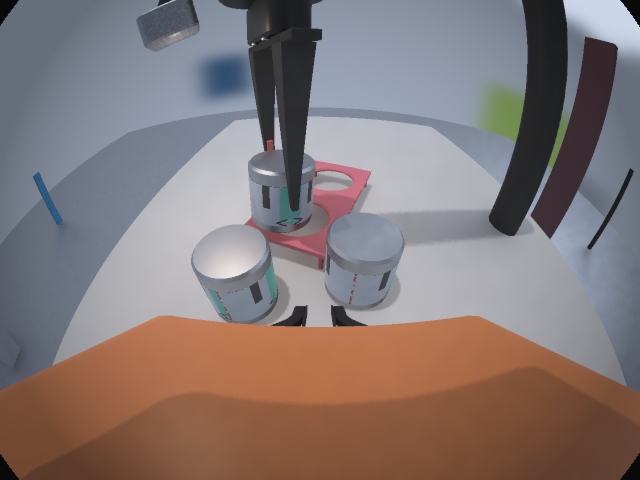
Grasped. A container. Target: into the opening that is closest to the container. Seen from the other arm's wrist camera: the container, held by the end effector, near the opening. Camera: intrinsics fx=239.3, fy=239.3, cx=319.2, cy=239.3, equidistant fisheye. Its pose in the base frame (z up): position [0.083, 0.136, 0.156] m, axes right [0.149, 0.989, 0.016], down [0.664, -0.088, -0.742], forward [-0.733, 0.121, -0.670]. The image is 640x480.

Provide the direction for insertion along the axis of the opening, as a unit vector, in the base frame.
[0.00, 0.00, -1.00]
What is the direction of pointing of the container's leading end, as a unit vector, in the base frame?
[0.02, -0.08, -1.00]
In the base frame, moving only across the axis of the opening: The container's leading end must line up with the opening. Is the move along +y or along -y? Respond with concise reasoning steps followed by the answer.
Move right ≈ 16.2 mm, along [0.01, 1.00, 0.00]
Move to the far side ≈ 8.5 mm, along [-1.00, 0.01, 0.00]
y: 16.2 × 1.0 + 8.5 × 0.01 = 16.3 mm
So: +y
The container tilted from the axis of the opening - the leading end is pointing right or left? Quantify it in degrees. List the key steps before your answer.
Leading end at (281, 215)
50 mm back along its center line: (281, 164)
If it were straight, that would be at (276, 165)
The difference has a component of 4.9 px right
At about 1.27 px/mm, that's 4.9 / 1.27 = 3.9 mm
Its rear end leans asin(3.9 / 50) = 4° that way, so its leading end points left
So: 4° left
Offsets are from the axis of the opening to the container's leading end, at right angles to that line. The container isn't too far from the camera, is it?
No, it isn't.
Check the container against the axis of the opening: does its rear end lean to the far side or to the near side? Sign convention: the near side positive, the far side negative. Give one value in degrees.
-1
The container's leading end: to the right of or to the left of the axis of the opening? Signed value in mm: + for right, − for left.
-16.2
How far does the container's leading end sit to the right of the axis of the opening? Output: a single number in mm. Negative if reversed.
-16.2
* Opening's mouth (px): (299, 215)
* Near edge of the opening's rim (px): (301, 234)
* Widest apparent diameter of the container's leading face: 55 px
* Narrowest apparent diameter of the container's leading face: 31 px
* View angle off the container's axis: 55°
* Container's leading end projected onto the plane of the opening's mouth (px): (282, 221)
